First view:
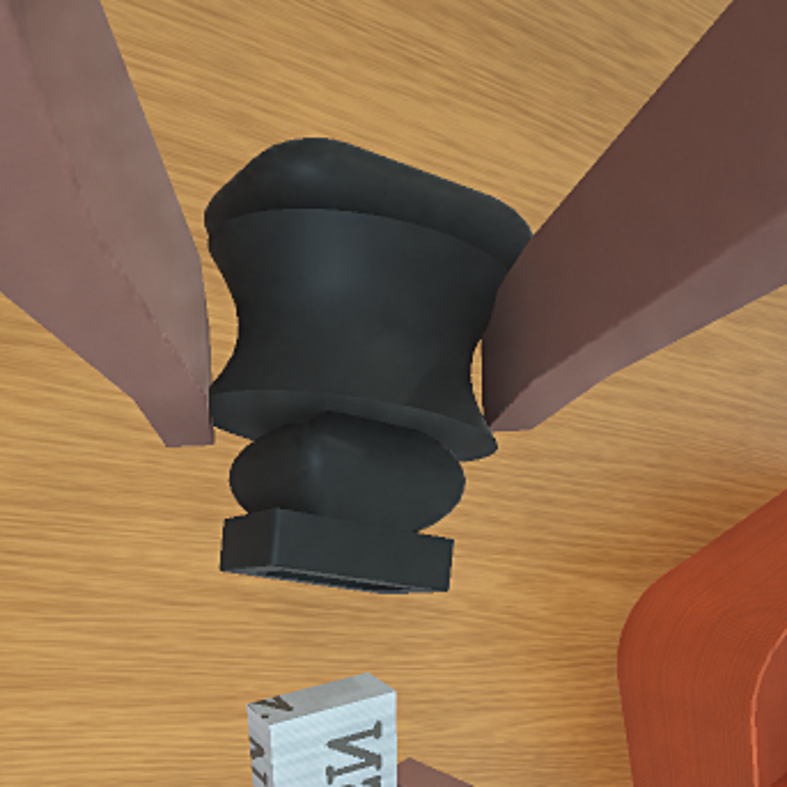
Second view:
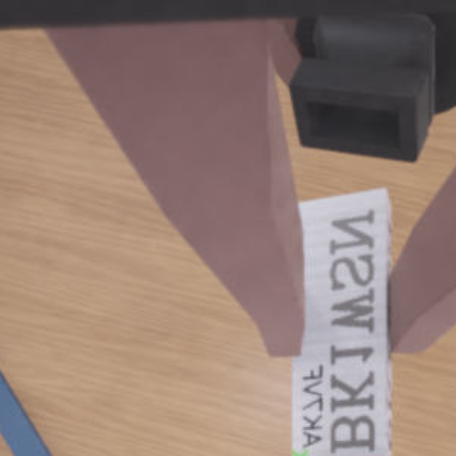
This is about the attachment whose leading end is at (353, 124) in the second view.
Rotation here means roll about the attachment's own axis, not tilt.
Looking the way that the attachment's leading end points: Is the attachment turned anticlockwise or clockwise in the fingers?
anticlockwise
